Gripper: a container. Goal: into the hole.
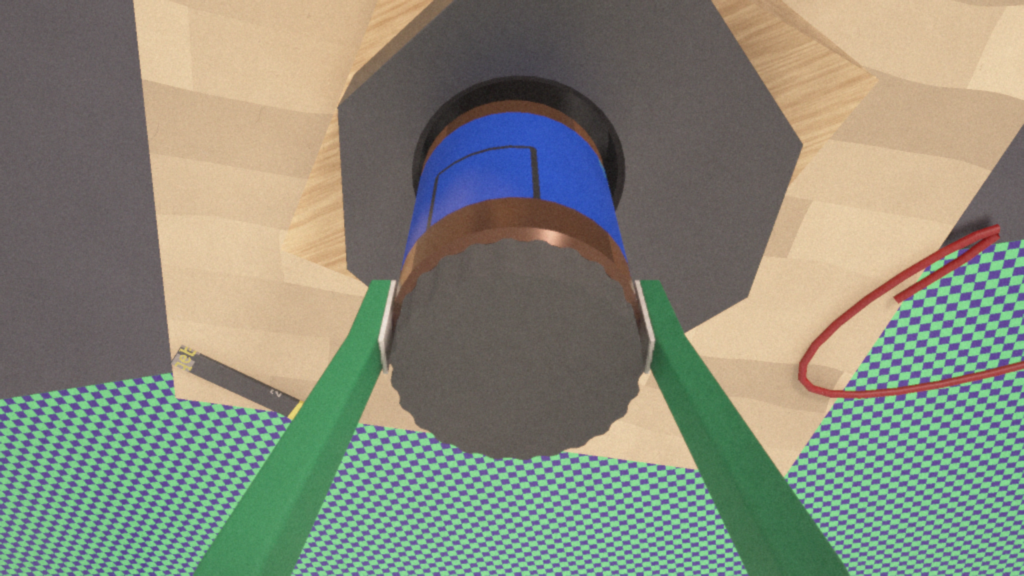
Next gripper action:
It's lined up and straight, so push it straight in.
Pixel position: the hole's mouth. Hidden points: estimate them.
(518, 180)
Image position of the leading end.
(513, 185)
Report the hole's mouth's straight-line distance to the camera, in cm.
21.6 cm
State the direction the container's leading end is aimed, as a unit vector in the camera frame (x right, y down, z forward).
[0.00, -0.59, 0.81]
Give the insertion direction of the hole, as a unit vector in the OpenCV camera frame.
[0.00, -0.59, 0.81]
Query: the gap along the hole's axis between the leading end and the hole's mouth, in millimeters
0.2
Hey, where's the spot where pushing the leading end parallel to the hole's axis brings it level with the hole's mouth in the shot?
(513, 185)
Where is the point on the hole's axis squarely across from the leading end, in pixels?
(518, 180)
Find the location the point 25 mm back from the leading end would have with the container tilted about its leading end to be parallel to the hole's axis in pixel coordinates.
(513, 228)
